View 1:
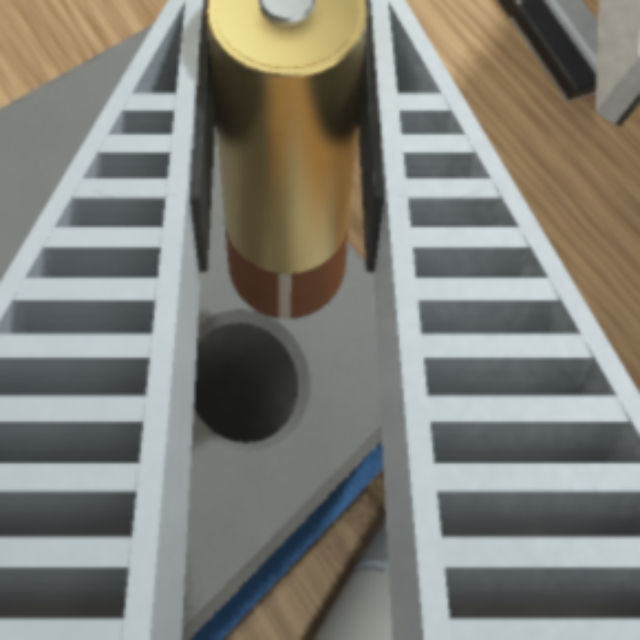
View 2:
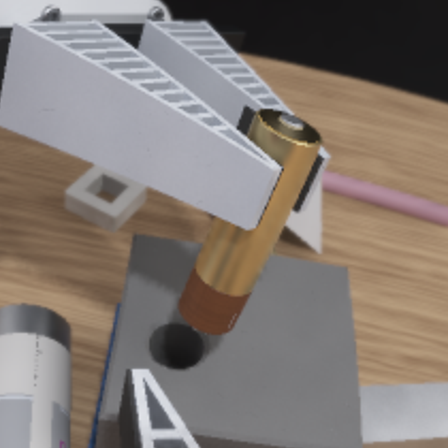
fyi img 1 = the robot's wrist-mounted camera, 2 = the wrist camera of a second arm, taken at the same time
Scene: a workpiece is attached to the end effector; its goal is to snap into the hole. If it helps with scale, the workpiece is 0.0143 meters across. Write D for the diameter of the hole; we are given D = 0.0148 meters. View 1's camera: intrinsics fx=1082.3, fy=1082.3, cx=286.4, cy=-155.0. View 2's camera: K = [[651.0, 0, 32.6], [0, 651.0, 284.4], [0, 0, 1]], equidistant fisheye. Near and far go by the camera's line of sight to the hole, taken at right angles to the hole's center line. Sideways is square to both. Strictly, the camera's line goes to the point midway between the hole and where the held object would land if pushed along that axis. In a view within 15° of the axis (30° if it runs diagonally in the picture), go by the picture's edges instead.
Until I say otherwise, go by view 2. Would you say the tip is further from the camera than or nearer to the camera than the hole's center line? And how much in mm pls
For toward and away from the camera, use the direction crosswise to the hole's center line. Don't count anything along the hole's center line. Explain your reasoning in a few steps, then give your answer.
View 2: tip at (206, 314), hole at (177, 342)
View 1: tip at (286, 261), hole at (245, 376)
Let g be the gap along the axis, d the offset away from view 2's camera, and s the offset to the right in view 2
s ≈ 5.1 mm
In view 2 it looks 8.1 mm out along the axis: 0.59 g + 0.81 d - 0.02 s = 8.1
In view 1 it looks 13.1 mm out along the axis: 0.41 g - 0.84 d + 0.35 s = 13.1
Solving: g = 19.4 mm, d = -4.0 mm
Answer: nearer, 4.0 mm
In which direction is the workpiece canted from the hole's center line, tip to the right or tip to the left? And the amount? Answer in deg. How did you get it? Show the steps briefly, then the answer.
Tip at (206, 314)
50 mm back along its center line: (290, 125)
If it were straight, that would be at (249, 141)
The difference has a component of 38.8 px to the right
At about 5.33 px/mm, that's 38.8 / 5.33 = 7.3 mm
Its rear end leans asin(7.3 / 50) = 8° that way, so its tip points to the left
Answer: left, 8°
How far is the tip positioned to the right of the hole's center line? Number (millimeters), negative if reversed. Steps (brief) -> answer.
Tip at (206, 314), hole at (177, 342)
Gap along the axis ≈ 19.3 mm
Pushed straight in, it lands at (193, 360)
Its miss has a component of 19.6 px to the right
Scale that way ≈ 3.84 px/mm
Offset = 19.6 / 3.84 = 5.1 mm
Answer: 5.1
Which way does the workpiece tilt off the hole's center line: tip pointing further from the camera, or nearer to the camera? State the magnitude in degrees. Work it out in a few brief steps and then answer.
If it were straight, the workpiece would be seen about 39° from end-on
It's seen about 53° from end-on
Its rear end leans 53 - 39 = 14° further from the camera, so its tip points nearer to the camera
Answer: nearer, 14°
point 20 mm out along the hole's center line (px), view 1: (286, 312)
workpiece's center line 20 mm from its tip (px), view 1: (286, 177)
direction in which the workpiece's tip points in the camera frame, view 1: [0.00, 0.72, 0.69]
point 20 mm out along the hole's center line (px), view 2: (189, 294)
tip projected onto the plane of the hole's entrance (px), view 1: (248, 326)
